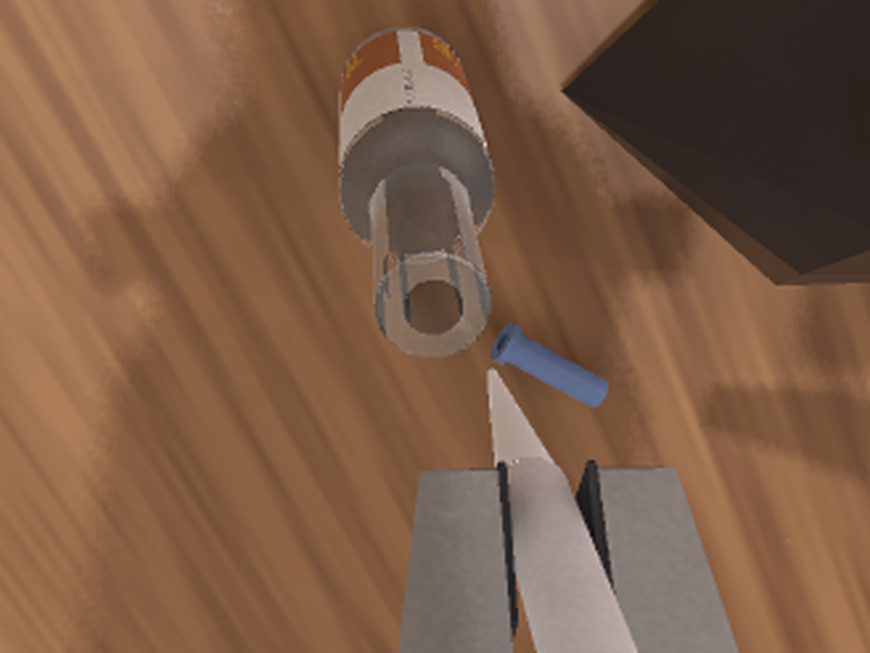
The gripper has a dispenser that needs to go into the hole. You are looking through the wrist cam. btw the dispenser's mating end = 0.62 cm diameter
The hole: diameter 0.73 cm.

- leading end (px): (492, 374)
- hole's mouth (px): (433, 307)
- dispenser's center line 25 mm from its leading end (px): (519, 455)
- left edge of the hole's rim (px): (403, 312)
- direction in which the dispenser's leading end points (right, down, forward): [-0.02, -0.32, 0.95]
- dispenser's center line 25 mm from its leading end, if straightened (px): (516, 488)
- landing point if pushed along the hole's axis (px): (485, 342)
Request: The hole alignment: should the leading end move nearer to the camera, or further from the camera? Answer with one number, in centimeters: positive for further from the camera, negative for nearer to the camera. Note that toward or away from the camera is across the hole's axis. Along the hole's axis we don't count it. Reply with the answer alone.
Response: -0.58
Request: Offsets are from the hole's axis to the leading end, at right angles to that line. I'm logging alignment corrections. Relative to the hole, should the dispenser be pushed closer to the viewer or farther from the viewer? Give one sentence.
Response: It should be pushed closer to the viewer.
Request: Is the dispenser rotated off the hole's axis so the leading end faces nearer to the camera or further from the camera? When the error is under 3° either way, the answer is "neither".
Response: further
